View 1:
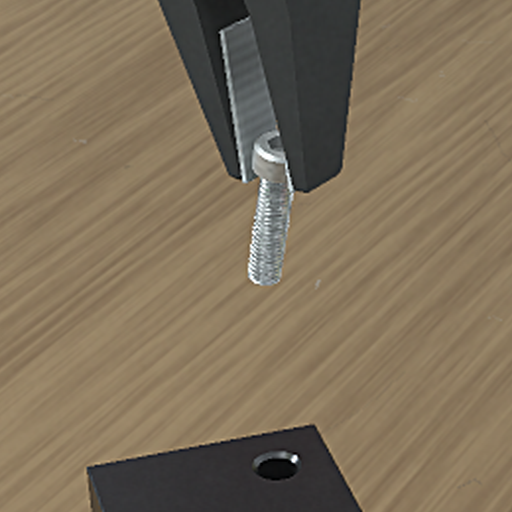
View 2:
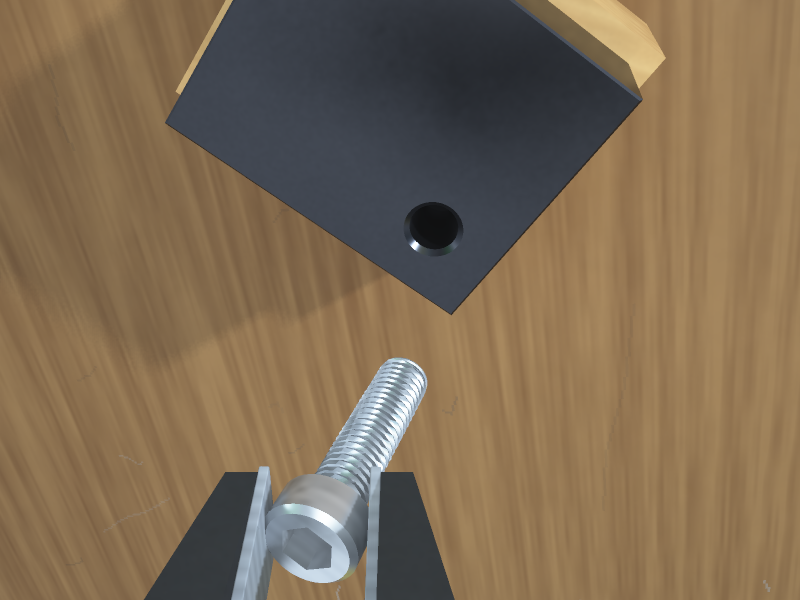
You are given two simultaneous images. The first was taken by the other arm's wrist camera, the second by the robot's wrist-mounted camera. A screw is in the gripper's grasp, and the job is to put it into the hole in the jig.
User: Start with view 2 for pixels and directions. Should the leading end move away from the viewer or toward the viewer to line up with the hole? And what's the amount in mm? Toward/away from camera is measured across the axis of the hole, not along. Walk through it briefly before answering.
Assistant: View 2: leading end at [403, 377], hole at [433, 229]
View 1: leading end at [264, 276], hole at [276, 465]
Let g be the gap along the axis, d the offset away from view 2's camera, and s the offset to the right in view 2
s ≈ 0.3 mm
In view 2 it looks 14.4 mm out along the axis: 0.44 g + 0.9 d = 14.4
In view 1 it looks 27.9 mm out along the axis: 0.82 g + 0.37 d + 0.45 s = 27.9
Solving: g = 34.2 mm, d = -0.7 mm
So: Away, 0.7 mm
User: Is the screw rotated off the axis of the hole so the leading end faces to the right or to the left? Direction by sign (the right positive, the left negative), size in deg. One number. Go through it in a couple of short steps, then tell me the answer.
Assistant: Leading end at [403, 377]
20 mm back along its center line: [321, 522]
If it were straight, that would be at [371, 531]
The difference has a component of 50.4 px to the left
At about 13.19 px/mm, that's 50.4 / 13.19 = 3.8 mm
Its tail end leans asin(3.8 / 20) = 11° that way, so its leading end points to the right
So: 11
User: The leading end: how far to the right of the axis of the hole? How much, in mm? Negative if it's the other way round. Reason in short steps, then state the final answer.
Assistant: Leading end at [403, 377], hole at [433, 229]
Gap along the axis ≈ 34.4 mm
Pushed straight in, it lands at [436, 225]
Its miss has a component of 2.2 px to the right
Scale that way ≈ 7.65 px/mm
Offset = 2.2 / 7.65 = 0.3 mm
So: 0.3
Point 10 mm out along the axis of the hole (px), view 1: [274, 413]
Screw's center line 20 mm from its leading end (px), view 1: [279, 161]
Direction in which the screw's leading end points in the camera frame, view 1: [-0.13, 0.72, 0.69]
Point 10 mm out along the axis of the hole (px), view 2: [425, 265]
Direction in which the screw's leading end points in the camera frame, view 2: [0.32, -0.48, 0.82]
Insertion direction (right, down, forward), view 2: [0.13, -0.50, 0.86]
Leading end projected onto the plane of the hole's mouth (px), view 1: [272, 466]
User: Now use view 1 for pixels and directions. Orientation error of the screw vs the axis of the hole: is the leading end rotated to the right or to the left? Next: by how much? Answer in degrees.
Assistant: Left, 8°
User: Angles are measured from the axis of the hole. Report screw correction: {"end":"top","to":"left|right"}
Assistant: {"end":"top","to":"left"}
